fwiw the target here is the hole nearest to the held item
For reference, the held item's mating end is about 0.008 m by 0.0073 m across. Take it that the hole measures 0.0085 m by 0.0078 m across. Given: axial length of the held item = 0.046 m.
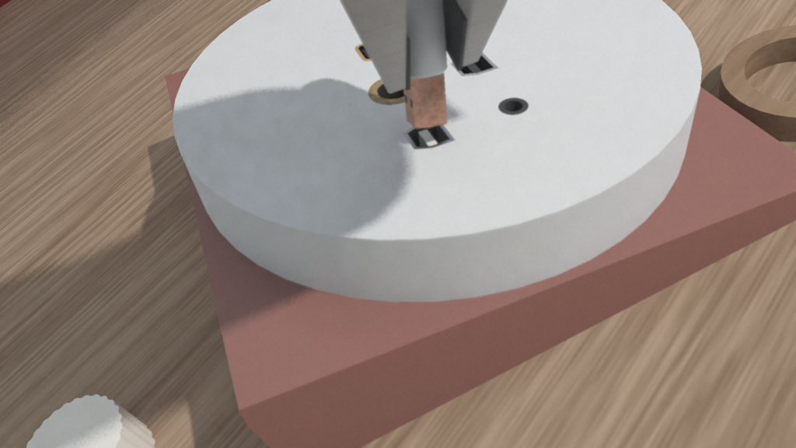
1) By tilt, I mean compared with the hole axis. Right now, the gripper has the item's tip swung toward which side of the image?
Left
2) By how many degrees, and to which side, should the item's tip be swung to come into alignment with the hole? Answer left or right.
1.8 degrees, right
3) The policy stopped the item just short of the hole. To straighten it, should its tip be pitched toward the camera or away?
Its tip should be pitched away from the camera.
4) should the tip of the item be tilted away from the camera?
yes
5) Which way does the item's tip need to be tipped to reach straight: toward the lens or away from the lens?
Away from the lens, by 13.9°.
